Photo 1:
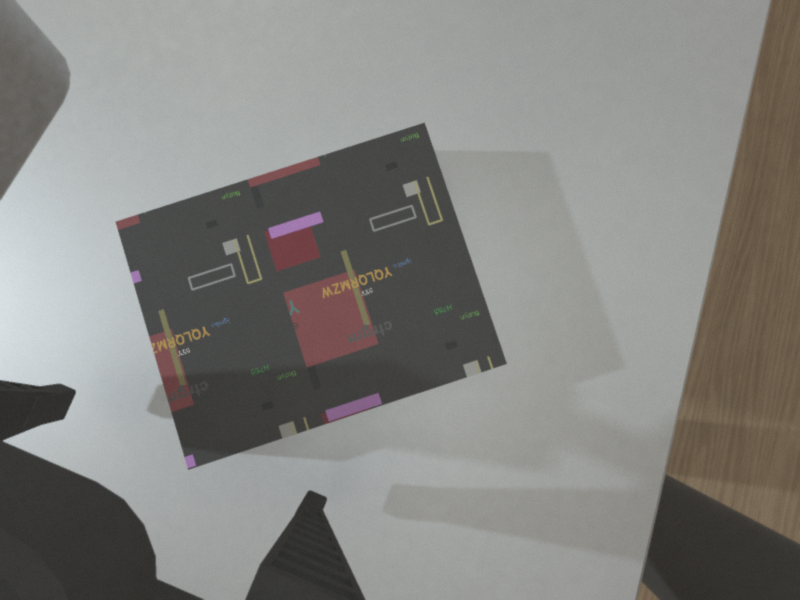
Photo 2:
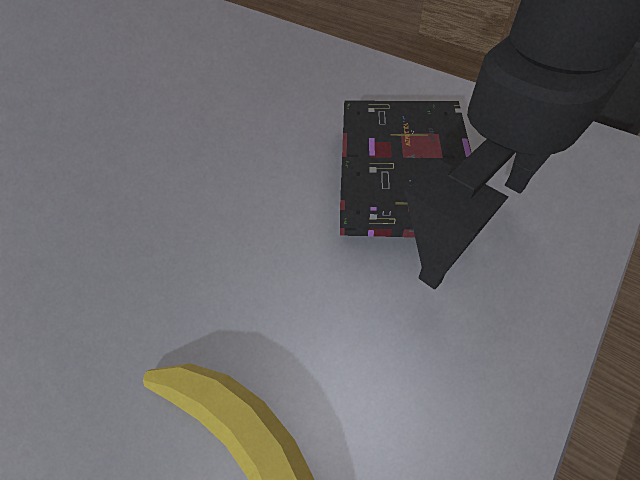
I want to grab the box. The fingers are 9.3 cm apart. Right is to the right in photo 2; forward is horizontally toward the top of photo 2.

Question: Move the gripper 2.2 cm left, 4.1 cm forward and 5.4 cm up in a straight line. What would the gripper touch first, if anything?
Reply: Nothing
